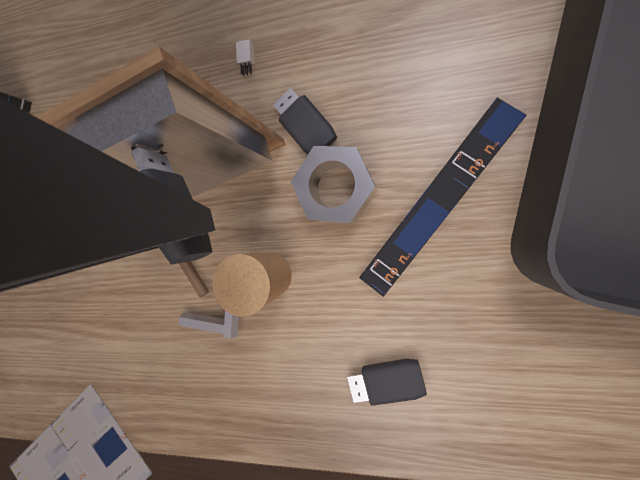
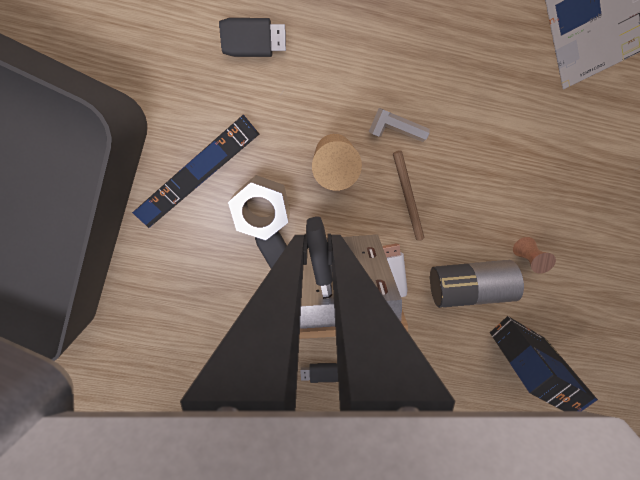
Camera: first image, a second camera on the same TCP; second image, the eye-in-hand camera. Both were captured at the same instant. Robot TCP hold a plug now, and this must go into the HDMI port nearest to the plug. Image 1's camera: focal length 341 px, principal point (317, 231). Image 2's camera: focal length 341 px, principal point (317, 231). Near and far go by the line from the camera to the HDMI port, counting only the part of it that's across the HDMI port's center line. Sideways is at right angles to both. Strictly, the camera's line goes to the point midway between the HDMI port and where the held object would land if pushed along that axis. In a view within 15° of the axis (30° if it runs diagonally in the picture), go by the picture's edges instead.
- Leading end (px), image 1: (147, 154)
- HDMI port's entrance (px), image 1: (148, 151)
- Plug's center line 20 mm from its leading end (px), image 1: (170, 205)
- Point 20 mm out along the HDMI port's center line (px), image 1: (165, 204)
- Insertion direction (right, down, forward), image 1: [-0.33, -0.94, 0.07]
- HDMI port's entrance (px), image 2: (327, 290)
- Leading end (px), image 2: (327, 289)
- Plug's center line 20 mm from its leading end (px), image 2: (320, 257)
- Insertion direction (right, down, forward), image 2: [0.08, 0.90, 0.42]
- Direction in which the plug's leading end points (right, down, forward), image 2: [0.18, 0.89, 0.41]
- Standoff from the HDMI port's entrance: 1 mm
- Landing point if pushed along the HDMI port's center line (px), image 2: (327, 291)
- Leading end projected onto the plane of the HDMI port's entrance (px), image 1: (146, 150)

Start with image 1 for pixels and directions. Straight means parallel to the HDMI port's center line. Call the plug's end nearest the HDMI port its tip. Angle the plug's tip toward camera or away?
toward

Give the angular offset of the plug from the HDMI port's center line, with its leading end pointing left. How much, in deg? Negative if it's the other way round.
5

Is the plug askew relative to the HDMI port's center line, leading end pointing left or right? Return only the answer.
Left

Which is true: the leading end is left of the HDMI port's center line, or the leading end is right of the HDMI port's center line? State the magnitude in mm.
0 mm

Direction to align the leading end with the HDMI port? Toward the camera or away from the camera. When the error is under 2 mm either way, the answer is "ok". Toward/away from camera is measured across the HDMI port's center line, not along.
ok
